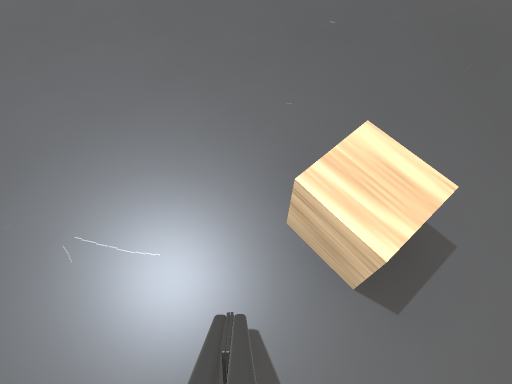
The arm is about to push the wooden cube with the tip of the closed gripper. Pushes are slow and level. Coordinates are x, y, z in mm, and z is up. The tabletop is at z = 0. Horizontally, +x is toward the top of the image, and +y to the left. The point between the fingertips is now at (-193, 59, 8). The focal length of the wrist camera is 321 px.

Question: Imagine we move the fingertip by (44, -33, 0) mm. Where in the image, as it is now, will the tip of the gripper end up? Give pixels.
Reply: (312, 218)

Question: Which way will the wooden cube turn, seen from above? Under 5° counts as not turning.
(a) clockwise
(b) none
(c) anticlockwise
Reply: a
